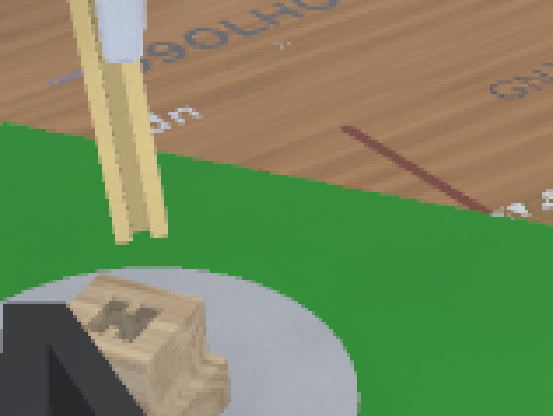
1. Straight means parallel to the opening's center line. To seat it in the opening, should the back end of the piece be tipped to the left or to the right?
right

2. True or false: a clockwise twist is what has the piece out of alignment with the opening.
False

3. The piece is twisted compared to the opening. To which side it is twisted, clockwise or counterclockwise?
Counterclockwise

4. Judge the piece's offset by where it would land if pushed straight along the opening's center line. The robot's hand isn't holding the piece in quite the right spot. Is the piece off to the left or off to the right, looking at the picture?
It's off to the right.

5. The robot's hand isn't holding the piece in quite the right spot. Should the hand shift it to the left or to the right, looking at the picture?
It should shift it to the left.

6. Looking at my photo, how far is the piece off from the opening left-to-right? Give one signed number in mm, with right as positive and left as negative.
+4.2 mm

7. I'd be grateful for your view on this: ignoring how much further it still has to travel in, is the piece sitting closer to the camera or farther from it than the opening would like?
farther

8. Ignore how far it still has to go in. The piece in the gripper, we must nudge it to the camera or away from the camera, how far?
To the camera, 4.1 mm.

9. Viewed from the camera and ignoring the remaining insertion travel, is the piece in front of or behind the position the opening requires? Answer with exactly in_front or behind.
behind
